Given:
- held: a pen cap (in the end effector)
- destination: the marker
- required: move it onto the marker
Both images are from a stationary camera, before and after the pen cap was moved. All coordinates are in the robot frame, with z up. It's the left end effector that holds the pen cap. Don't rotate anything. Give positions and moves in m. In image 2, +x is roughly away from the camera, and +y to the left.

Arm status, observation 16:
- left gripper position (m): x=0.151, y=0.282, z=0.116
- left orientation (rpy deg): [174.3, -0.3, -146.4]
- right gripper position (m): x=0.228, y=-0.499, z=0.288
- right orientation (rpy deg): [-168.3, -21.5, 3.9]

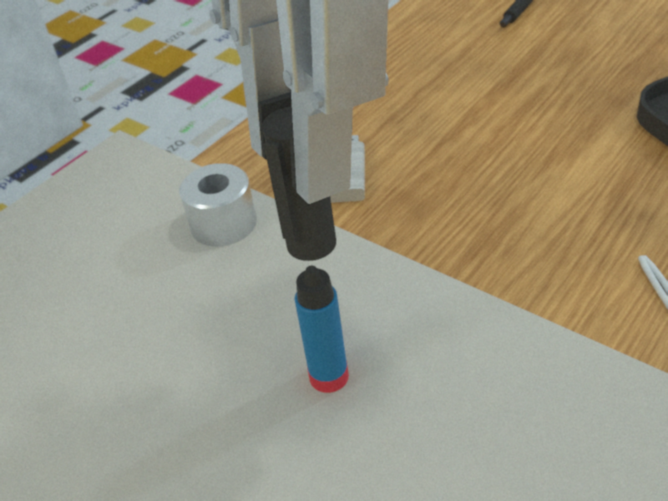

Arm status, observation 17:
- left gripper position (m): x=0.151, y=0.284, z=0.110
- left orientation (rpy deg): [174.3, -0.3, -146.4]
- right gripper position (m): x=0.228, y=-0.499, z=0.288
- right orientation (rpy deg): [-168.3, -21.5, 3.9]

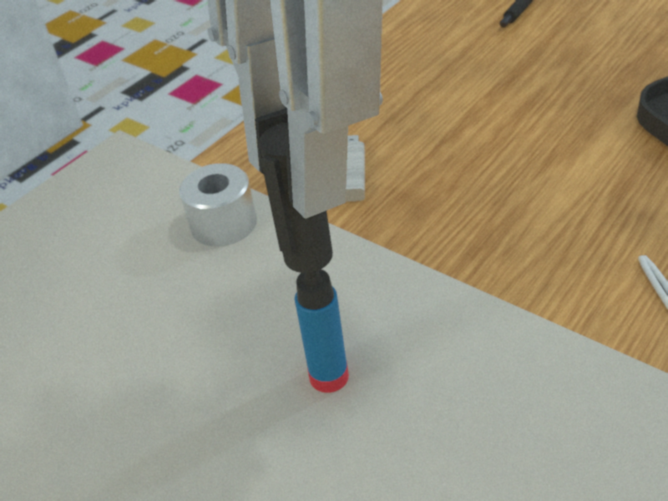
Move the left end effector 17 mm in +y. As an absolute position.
x=0.151, y=0.301, z=0.110

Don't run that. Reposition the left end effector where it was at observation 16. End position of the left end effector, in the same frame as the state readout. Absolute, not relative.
x=0.151, y=0.282, z=0.116

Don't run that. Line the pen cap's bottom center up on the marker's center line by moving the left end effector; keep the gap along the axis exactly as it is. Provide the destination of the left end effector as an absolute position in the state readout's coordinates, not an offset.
x=0.151, y=0.284, z=0.110
